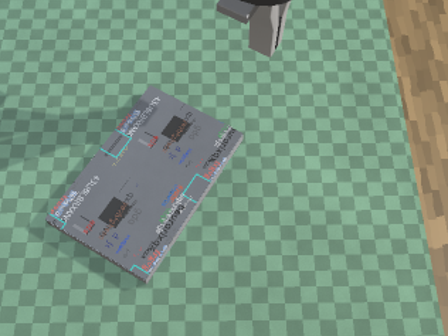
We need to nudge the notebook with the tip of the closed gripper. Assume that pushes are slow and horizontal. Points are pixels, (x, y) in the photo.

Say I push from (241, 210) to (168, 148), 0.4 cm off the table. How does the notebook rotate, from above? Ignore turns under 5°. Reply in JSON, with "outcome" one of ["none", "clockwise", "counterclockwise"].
{"outcome": "counterclockwise"}
